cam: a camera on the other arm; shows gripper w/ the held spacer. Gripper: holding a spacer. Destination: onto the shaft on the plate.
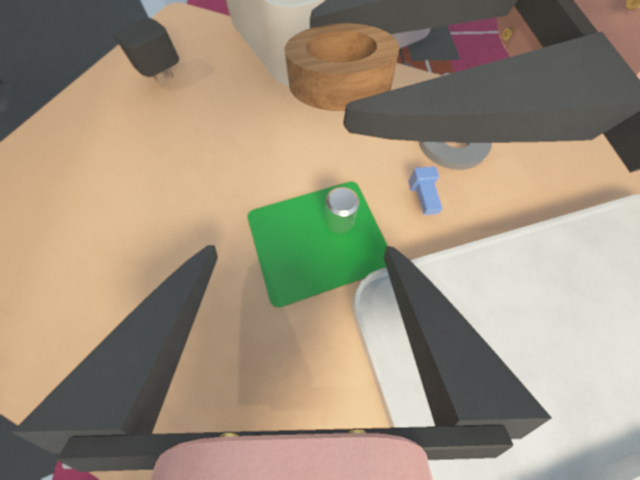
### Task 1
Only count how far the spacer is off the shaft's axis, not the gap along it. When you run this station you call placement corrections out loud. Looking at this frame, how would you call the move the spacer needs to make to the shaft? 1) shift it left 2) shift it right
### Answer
2
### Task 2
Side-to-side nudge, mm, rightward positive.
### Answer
7.6 mm
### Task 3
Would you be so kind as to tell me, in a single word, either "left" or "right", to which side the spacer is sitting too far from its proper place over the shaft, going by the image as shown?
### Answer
left
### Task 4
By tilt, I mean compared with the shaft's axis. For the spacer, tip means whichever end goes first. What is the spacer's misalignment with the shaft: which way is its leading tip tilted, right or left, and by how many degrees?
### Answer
Right, 3.3 degrees
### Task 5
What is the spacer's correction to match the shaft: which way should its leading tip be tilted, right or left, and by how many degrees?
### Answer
Left, 3.3 degrees
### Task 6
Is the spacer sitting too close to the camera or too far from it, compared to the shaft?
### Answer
Too far
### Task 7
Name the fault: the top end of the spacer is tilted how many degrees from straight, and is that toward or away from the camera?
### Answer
9.3 degrees away from the camera
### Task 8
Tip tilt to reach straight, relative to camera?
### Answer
9.3° away from the camera.
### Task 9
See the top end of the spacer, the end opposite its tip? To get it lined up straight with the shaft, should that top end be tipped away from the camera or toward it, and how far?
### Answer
Toward the camera, 9.3 degrees.
